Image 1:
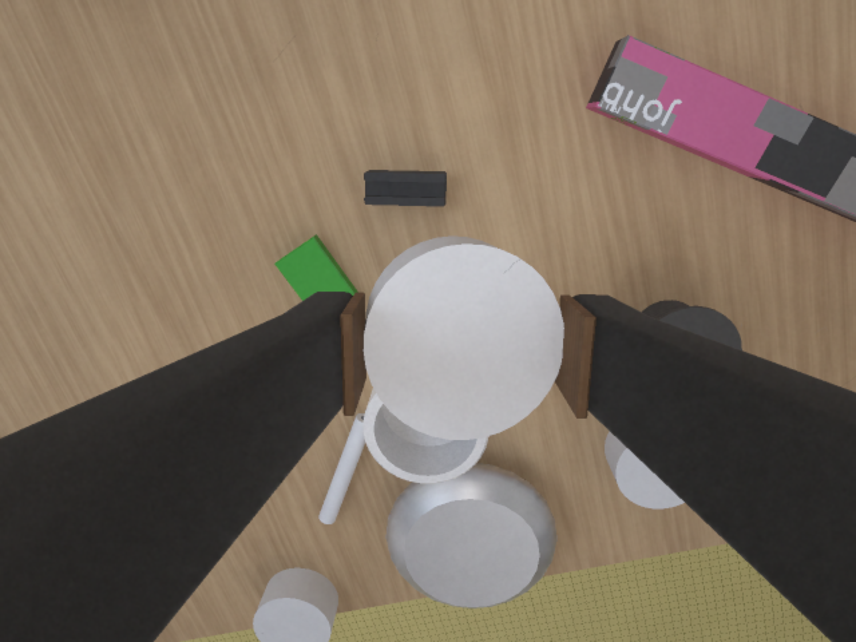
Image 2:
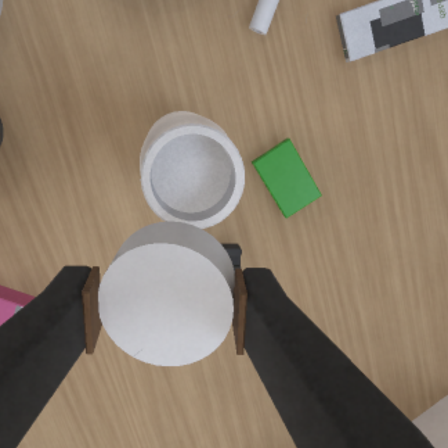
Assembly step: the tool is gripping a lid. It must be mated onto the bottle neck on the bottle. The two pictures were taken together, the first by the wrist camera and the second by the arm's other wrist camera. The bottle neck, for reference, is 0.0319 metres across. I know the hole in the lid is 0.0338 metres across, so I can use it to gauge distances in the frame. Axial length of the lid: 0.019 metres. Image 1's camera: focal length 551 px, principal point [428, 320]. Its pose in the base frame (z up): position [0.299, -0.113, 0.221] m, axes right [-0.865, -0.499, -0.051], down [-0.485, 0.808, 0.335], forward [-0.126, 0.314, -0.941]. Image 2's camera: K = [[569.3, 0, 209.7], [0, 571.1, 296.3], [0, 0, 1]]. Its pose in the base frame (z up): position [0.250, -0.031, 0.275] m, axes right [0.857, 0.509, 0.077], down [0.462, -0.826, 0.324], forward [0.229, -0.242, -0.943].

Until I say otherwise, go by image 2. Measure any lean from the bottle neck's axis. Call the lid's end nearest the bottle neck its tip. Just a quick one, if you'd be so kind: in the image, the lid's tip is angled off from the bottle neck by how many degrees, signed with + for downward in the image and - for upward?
-6°
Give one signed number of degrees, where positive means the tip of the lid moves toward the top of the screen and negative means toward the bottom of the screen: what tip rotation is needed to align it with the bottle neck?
-6
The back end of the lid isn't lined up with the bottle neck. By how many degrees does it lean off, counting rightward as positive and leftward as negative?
-8°
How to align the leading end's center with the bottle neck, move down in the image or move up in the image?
up
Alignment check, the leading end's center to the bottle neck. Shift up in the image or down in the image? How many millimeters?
30.8 mm up
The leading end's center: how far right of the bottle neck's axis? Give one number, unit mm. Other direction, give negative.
-6.7
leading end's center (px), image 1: [452, 322]
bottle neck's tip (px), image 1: [425, 431]
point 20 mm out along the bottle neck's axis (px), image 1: [420, 480]
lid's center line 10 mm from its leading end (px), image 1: [458, 333]
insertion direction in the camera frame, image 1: [0.05, -0.33, 0.94]
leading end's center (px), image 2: [173, 280]
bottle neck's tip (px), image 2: [193, 178]
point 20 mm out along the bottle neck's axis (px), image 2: [196, 188]
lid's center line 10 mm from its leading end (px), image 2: [169, 293]
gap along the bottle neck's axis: 4.5 mm
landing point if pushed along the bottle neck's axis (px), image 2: [173, 276]
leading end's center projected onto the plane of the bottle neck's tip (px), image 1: [452, 316]
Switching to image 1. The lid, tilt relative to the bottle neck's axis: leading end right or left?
left
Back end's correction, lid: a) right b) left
b
